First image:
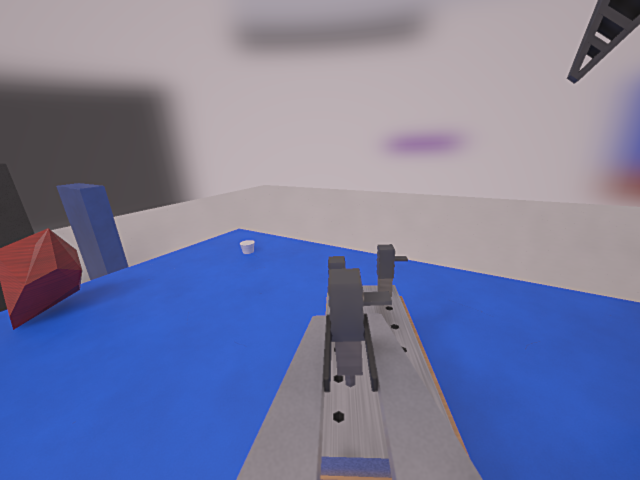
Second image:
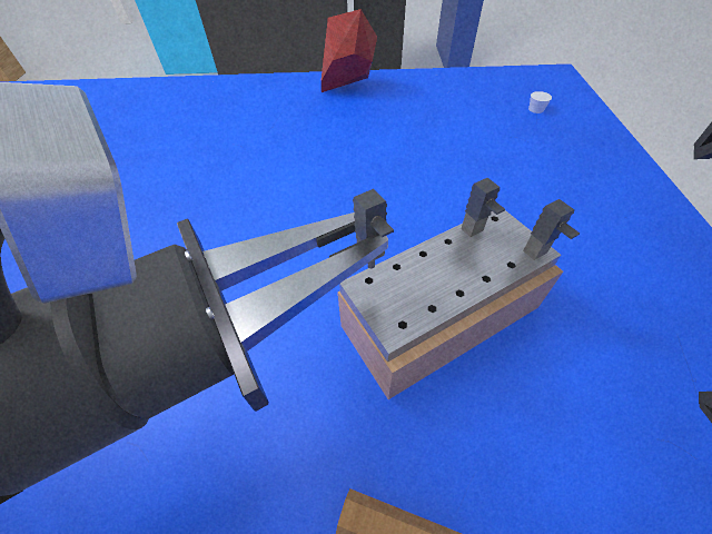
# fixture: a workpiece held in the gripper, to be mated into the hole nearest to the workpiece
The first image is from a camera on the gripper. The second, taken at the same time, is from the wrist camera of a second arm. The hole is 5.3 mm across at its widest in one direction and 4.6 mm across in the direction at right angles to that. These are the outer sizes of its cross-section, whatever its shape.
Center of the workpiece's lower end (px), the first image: [350, 382]
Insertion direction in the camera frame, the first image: [0.05, 0.94, 0.33]
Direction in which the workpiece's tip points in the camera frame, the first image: [0.08, 0.94, 0.34]
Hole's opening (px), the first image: [338, 416]
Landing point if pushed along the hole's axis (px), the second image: [370, 288]
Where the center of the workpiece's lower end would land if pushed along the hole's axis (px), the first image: [350, 421]
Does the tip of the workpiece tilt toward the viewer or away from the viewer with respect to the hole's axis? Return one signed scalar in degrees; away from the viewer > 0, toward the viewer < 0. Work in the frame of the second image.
-1.4
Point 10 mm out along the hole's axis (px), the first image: [338, 399]
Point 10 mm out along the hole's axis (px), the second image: [369, 270]
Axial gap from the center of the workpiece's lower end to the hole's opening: 21.2 mm
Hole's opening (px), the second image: [368, 280]
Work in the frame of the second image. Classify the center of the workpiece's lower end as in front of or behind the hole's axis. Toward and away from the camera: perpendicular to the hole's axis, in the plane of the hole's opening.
In front
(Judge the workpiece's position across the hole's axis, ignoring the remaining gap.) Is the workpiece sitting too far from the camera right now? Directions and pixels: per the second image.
No
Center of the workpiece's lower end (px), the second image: [371, 266]
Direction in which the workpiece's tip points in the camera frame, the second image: [0.06, 0.64, 0.77]
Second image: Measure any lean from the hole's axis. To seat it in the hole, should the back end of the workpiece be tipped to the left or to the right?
right
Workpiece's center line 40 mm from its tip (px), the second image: [369, 211]
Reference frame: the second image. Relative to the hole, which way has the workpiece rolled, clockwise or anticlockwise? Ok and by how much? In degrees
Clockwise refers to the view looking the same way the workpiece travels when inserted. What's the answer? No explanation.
0.0°
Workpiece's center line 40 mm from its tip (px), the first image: [345, 295]
